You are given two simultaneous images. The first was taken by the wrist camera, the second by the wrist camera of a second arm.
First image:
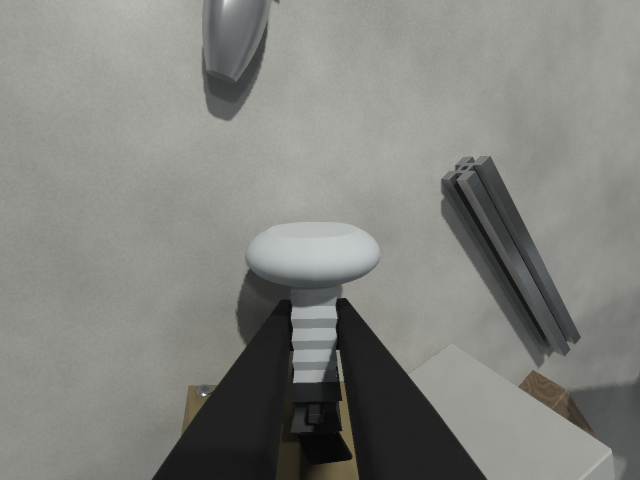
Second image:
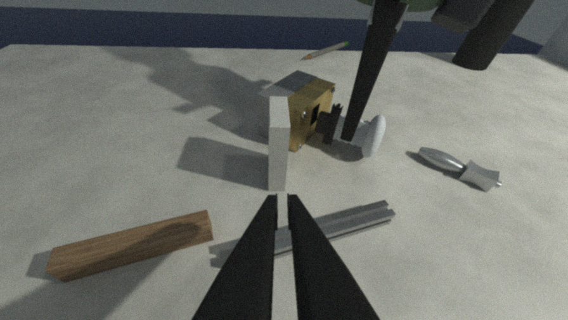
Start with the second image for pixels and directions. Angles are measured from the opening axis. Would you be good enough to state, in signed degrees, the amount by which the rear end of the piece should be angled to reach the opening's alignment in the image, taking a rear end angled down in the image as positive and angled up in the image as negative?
+7°
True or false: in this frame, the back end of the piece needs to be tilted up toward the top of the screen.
False
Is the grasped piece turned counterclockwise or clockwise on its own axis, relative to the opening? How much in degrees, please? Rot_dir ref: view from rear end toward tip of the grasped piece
20° clockwise
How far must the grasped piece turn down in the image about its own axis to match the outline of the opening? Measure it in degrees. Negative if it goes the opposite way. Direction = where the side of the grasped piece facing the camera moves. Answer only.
+20
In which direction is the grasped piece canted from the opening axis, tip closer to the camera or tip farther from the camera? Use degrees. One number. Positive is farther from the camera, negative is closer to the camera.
-11
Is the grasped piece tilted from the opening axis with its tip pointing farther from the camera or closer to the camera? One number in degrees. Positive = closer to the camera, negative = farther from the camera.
+11
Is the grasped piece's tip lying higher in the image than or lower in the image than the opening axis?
lower
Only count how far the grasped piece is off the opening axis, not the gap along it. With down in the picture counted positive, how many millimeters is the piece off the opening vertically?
4.9 mm
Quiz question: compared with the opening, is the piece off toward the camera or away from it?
Away from it
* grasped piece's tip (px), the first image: [315, 412]
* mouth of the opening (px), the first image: [319, 435]
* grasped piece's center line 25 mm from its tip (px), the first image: [314, 350]
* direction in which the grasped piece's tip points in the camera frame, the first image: [0.02, 0.97, 0.22]
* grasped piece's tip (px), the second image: [317, 120]
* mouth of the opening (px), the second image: [314, 114]
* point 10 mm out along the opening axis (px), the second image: [323, 118]
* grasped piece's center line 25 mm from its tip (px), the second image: [339, 127]
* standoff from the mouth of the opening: 4.5 mm
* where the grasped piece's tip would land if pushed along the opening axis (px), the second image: [314, 119]
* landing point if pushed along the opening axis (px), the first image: [313, 423]
